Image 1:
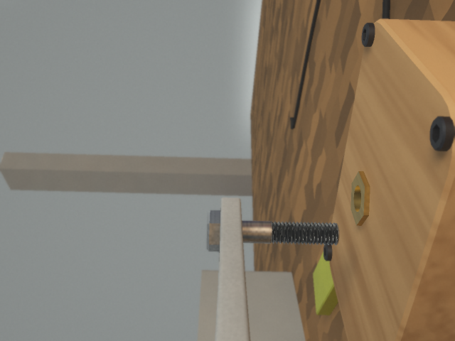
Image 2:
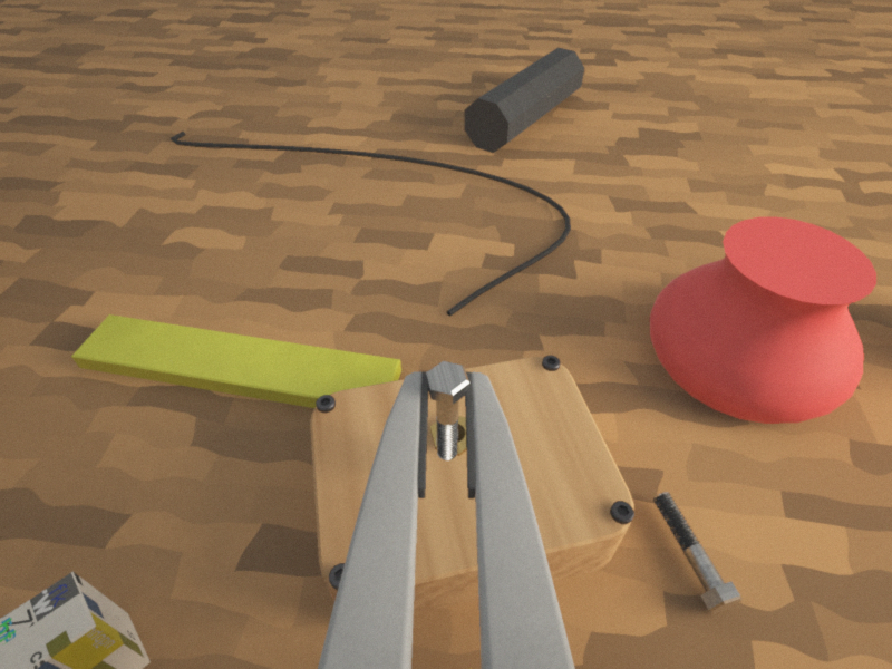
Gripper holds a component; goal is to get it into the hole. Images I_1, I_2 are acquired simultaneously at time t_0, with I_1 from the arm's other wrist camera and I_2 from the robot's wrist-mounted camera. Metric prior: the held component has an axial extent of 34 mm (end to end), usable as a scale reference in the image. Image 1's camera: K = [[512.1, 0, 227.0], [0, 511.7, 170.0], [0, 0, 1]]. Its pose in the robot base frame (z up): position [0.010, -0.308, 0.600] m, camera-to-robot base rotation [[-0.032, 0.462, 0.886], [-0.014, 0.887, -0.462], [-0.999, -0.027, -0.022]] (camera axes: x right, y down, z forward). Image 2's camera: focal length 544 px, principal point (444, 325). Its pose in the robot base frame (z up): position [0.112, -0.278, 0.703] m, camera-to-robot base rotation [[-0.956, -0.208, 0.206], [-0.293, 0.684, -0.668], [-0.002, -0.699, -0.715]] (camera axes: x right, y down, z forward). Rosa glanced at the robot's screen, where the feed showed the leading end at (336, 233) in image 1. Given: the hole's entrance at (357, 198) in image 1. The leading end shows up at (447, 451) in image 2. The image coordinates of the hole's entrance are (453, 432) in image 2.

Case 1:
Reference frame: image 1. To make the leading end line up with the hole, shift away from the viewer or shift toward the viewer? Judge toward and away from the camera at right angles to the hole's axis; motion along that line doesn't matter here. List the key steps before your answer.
Image 1: leading end at (336, 233), hole at (357, 198)
Image 2: leading end at (447, 451), hole at (453, 432)
Let g be the gap along the axis, d the offset away from image 1's camera, and s the offset downward in image 1
s ≈ 9.6 mm
In image 1 it looks 5.0 mm out along the axis: 0.96 g + 0.27 d - 0.01 s = 5.0
In image 2 it looks -1.7 mm across the axis (right is positive): -0.78 d - 0.62 s = -1.7
Solving: g = 6.8 mm, d = -5.5 mm
So: Away

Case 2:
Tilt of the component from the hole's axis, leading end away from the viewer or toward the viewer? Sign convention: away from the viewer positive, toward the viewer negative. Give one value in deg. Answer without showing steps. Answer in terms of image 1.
0

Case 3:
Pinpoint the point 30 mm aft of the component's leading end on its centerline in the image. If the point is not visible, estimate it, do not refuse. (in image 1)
(222, 231)

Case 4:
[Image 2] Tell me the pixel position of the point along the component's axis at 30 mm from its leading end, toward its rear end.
(447, 385)

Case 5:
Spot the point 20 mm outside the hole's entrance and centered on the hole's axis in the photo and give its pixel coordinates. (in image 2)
(454, 392)

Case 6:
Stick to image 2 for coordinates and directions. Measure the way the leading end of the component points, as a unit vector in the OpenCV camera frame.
[0.00, 0.70, 0.72]

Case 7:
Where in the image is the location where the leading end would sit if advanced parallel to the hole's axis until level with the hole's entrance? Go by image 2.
(447, 464)

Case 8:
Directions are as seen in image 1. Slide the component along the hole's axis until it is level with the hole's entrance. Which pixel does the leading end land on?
(363, 234)

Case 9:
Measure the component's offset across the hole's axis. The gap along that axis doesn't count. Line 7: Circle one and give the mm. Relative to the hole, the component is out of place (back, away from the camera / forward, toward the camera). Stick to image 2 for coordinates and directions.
Forward, toward the camera, 10.9 mm

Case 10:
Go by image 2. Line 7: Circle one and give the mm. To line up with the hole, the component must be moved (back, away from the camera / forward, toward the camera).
Back, away from the camera, 10.9 mm
